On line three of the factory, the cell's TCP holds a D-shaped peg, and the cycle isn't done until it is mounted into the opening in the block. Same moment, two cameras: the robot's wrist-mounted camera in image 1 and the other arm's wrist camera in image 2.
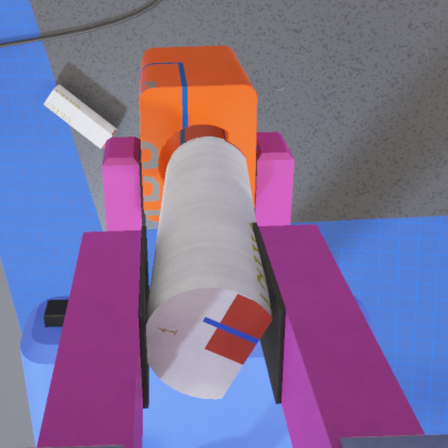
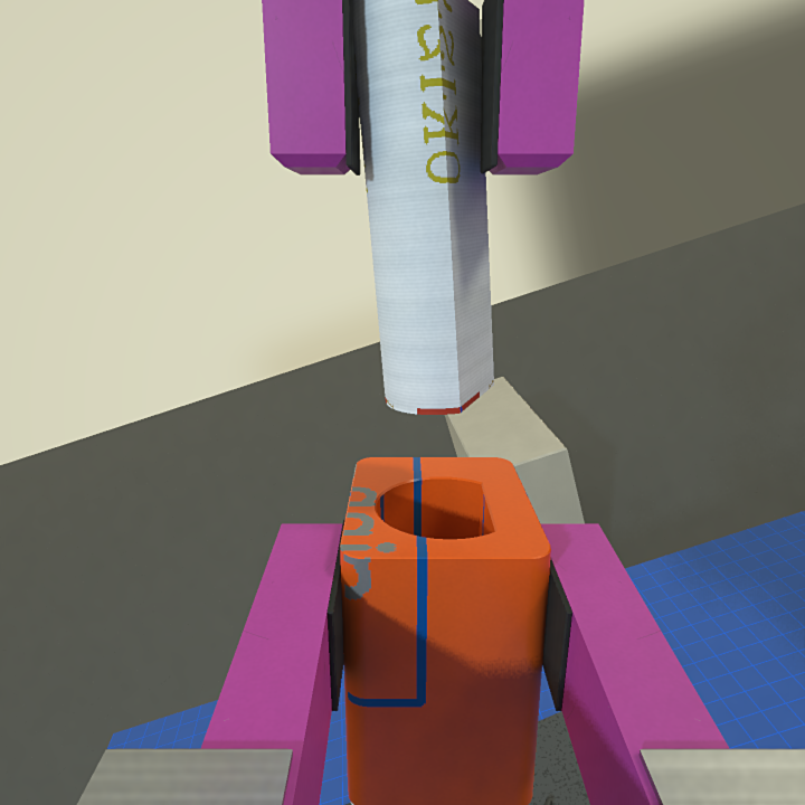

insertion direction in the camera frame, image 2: [0.00, 0.96, 0.28]
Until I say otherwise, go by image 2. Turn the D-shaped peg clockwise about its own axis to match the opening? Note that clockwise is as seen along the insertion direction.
no
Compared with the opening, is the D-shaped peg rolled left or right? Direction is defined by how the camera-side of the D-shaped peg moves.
left
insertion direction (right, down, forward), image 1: [-0.01, -0.33, 0.94]
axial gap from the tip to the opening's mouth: 21 mm
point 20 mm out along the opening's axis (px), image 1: (207, 192)
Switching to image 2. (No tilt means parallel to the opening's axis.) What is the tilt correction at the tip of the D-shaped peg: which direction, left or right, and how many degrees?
Left, 5°
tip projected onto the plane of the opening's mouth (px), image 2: (443, 492)
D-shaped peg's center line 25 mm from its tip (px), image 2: (438, 271)
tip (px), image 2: (445, 396)
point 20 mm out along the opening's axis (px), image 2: (446, 411)
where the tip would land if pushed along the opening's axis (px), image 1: (202, 147)
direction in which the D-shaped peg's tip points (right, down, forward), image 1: [0.07, -0.34, 0.94]
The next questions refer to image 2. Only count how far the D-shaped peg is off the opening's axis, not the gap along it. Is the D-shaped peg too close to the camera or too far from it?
Too far
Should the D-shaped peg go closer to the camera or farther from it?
Closer
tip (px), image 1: (208, 175)
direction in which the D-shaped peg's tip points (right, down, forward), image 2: [0.08, 0.96, 0.28]
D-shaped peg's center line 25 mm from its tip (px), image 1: (208, 218)
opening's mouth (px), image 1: (201, 164)
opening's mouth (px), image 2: (444, 504)
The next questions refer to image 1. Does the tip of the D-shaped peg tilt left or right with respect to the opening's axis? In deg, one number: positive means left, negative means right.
-5
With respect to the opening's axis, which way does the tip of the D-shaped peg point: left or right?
right
